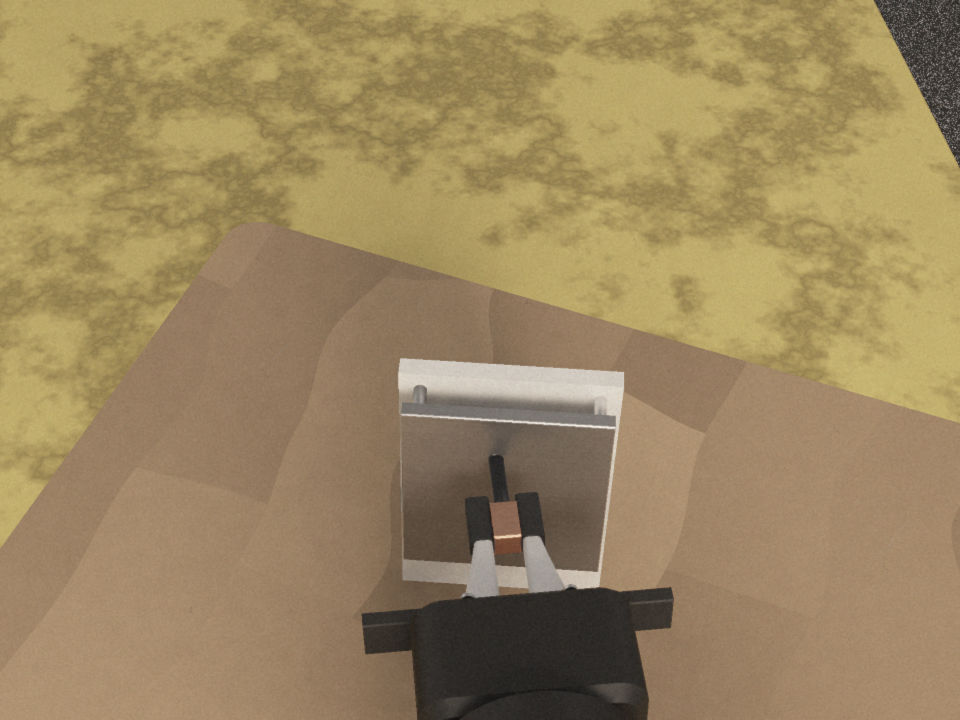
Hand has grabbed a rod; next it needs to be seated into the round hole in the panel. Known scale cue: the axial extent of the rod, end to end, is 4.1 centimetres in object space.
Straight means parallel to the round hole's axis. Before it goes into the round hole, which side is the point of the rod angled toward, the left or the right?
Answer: It's angled toward the left.

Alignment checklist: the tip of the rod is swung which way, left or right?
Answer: left

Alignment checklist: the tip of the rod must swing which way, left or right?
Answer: right

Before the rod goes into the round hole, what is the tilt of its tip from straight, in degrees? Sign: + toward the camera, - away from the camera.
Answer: -4.5°

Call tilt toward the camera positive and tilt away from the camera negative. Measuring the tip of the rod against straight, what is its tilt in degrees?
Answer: -4.5°
